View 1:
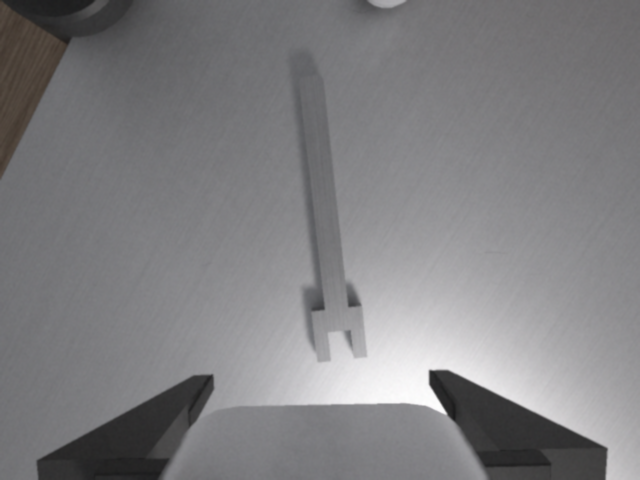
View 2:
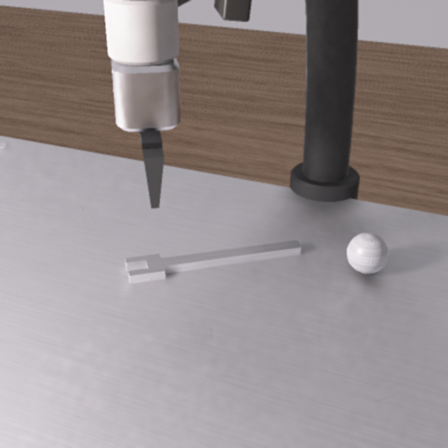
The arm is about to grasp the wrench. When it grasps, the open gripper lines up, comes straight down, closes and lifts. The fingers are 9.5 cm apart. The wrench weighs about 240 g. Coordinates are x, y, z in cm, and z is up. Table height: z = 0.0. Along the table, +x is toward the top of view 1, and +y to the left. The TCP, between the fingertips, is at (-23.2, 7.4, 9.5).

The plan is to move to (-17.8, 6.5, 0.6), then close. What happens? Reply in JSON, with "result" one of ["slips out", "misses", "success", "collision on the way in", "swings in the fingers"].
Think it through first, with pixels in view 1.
Open fingertips: (262, 240) and (403, 237)
Their height above the table: 0.6 cm
Way in: clear.
The fingers overlap it by 0.3 cm from their tips.
Width at the pads: 1.5 cm
Once gripped, the pads press on it about 5° from head-on.
Weight: about 240 g
Center of mass: (328, 236), 0.2 cm horizontally from the middle of where it's gripped
The pads can hold that.
Answer: {"result": "success"}

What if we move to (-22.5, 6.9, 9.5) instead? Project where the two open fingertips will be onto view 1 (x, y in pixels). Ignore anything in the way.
(224, 365) and (439, 360)

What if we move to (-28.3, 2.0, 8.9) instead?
(335, 477) and (534, 473)

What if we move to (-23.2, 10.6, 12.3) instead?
(106, 418) and (365, 412)

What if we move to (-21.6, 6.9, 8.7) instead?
(229, 338) and (434, 334)
